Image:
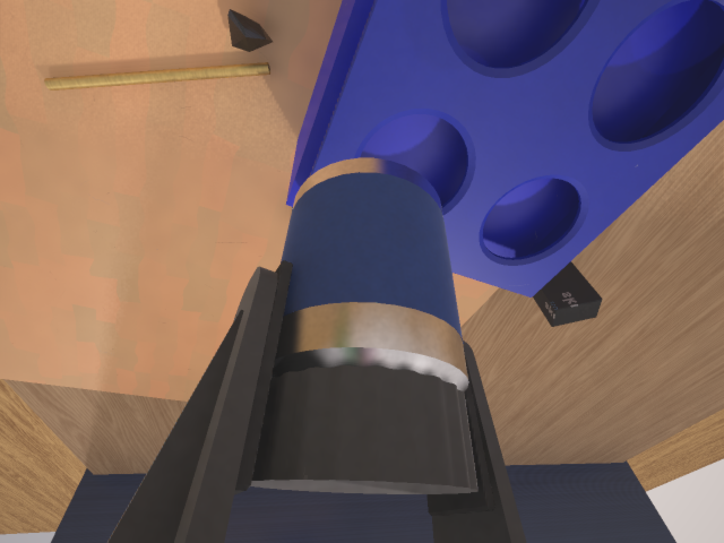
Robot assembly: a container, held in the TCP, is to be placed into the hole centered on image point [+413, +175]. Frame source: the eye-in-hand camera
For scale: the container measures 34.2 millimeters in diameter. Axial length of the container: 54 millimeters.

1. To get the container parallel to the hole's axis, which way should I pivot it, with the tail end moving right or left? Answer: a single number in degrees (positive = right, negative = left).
10
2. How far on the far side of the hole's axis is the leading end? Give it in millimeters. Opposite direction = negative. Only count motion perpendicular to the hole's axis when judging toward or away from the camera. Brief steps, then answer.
Leading end at (367, 214), hole at (413, 175)
Gap along the axis ≈ 33.6 mm
Pushed straight in, it lands at (358, 156)
Its miss has a component of 36.0 px closer to the camera
Scale that way ≈ 2.93 px/mm
Offset = 36.0 / 2.93 = 12.3 mm
Answer: -12.3
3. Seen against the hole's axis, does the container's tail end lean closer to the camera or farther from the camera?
farther
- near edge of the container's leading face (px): (343, 163)
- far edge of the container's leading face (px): (385, 253)
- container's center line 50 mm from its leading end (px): (360, 454)
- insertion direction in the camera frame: [-0.08, -0.67, 0.74]
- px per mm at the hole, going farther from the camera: 2.8
